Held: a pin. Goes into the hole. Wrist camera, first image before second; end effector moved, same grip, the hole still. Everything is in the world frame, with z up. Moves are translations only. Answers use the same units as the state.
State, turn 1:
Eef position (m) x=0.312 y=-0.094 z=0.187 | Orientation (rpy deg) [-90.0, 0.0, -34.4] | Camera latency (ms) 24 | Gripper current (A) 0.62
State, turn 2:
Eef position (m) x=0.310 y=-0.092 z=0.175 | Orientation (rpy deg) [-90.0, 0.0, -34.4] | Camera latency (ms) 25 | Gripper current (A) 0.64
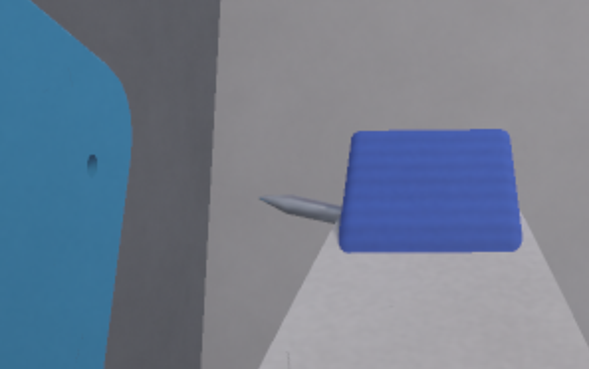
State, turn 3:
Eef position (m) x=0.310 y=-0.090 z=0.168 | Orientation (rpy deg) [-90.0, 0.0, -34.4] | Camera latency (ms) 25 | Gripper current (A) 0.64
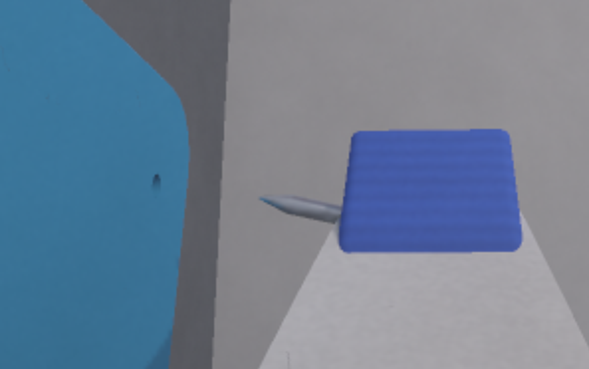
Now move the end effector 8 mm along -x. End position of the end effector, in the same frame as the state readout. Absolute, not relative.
x=0.302 y=-0.090 z=0.168

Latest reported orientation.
[-90.0, 0.0, -34.4]

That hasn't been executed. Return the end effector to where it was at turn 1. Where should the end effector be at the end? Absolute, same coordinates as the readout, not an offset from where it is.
x=0.312 y=-0.094 z=0.187
